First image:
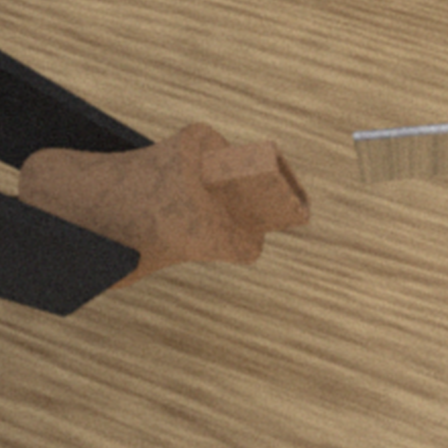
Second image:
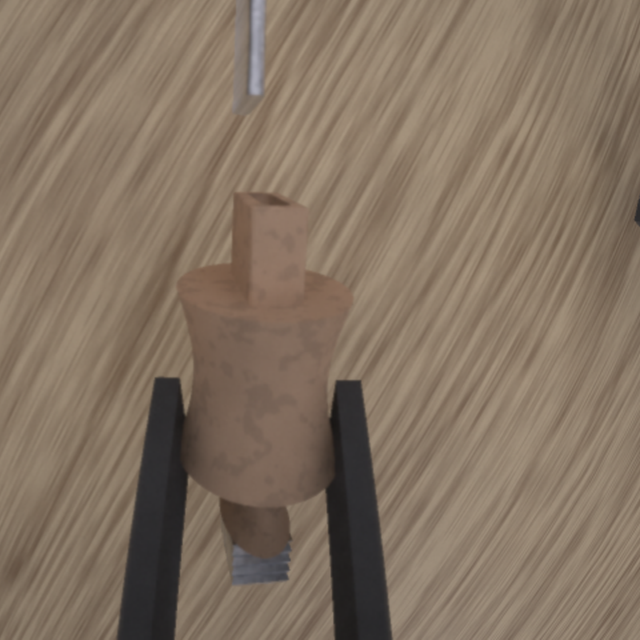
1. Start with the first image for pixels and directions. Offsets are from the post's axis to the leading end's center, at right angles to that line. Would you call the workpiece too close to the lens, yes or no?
Yes
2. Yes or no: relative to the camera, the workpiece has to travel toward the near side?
No
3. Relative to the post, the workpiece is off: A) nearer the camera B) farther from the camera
A
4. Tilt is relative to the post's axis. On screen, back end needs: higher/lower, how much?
Higher, 4.7°
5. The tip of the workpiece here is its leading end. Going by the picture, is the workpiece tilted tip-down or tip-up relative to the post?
tip-up
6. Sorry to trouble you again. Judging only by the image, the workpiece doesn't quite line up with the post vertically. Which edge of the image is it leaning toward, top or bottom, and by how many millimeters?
Bottom, 4 mm
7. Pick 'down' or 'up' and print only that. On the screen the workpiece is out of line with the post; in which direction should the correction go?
up
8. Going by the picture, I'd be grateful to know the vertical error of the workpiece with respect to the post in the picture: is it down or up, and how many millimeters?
Down, 4 mm
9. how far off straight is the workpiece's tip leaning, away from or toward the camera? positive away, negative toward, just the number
-6.1°
